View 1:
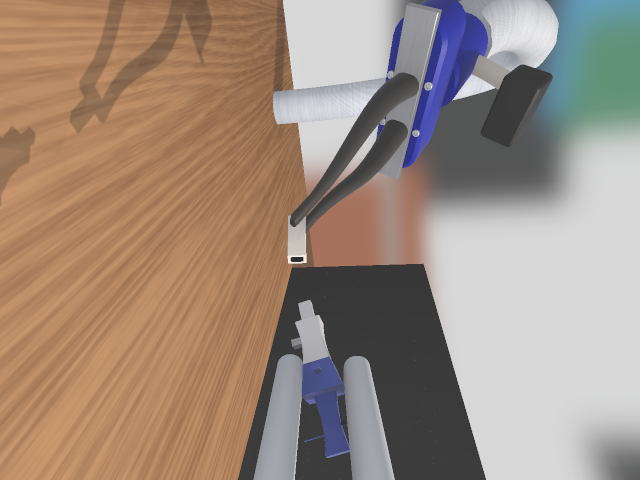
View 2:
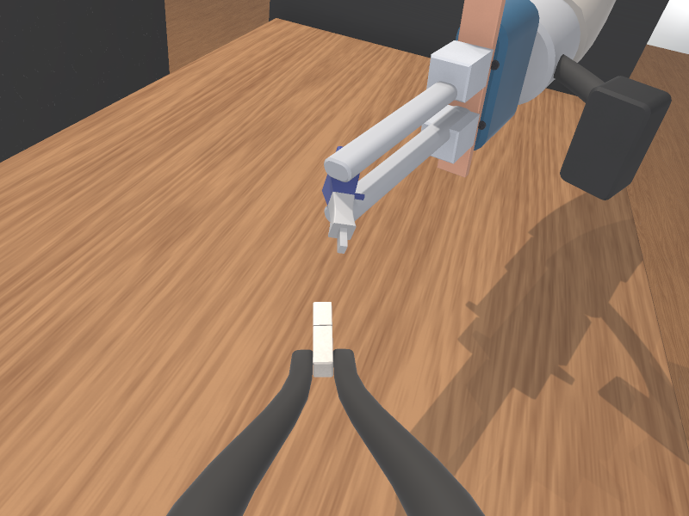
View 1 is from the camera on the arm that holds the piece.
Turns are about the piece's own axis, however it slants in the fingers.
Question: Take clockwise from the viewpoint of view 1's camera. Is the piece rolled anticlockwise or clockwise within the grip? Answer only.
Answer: anticlockwise
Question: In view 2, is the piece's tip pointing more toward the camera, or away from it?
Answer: toward
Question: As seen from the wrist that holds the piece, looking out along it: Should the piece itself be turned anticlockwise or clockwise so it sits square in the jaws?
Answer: clockwise
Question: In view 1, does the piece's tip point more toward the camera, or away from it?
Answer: away
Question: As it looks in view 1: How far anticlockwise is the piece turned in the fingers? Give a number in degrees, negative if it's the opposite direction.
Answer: 13
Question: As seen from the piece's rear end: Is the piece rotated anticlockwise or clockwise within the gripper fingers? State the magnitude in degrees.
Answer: anticlockwise, 13°
